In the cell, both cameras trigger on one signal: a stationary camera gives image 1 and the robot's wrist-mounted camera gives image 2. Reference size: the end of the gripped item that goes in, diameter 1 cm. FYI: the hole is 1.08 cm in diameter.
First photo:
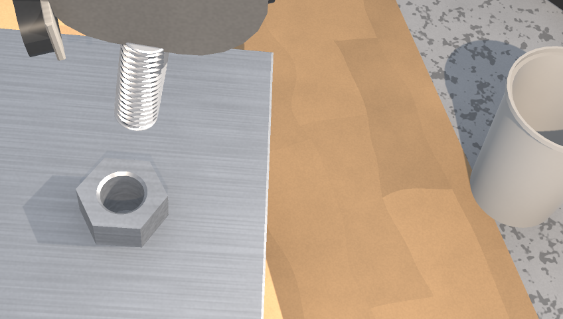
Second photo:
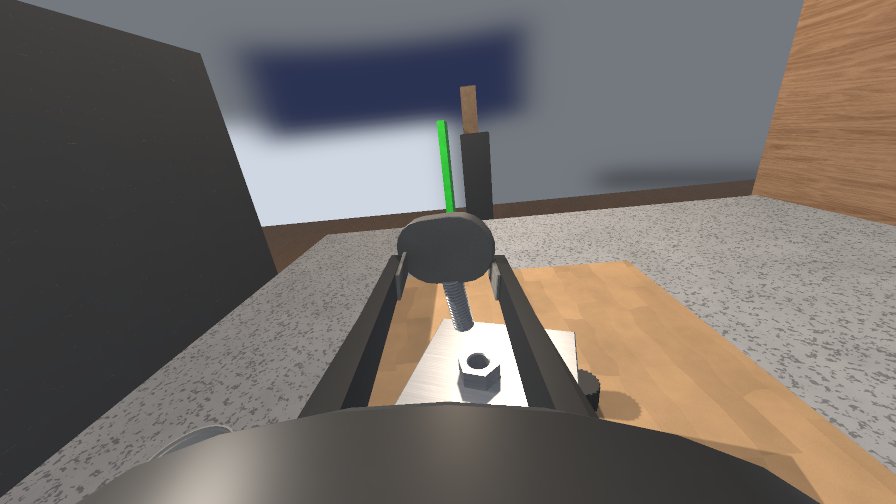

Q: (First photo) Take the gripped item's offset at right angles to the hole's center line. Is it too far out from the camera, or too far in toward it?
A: Too far out from the camera, 4.6 mm.
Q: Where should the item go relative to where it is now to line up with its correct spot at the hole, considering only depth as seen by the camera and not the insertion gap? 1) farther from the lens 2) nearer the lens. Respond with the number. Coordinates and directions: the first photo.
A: 2
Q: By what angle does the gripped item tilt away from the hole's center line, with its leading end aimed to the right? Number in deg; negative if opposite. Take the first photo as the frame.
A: -7
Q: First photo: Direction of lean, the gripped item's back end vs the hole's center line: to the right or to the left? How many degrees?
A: Right, 7°
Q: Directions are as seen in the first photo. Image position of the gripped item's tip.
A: (135,114)
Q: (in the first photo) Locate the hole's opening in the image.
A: (122,192)
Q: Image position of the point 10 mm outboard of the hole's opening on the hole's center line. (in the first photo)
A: (119,170)
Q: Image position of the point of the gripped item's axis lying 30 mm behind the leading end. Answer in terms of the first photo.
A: (148,20)
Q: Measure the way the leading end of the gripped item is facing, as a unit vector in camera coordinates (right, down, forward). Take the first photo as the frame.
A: [-0.23, 0.58, 0.78]
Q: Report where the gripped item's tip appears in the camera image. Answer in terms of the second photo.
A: (464,325)
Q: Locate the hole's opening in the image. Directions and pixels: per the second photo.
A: (478,360)
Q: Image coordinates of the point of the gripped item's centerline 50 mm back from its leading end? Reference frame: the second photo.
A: (438,228)
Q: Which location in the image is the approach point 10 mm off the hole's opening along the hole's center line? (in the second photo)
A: (477,345)
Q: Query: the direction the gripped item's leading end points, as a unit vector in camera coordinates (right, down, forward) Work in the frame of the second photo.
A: [0.23, 0.90, 0.37]
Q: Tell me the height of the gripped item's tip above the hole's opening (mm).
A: 25.4 mm
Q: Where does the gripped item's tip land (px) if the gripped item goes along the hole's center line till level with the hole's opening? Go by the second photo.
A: (468,367)
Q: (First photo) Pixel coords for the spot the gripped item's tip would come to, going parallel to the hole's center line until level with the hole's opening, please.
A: (140,174)
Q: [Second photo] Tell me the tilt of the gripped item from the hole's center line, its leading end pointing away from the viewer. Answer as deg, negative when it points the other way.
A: 0
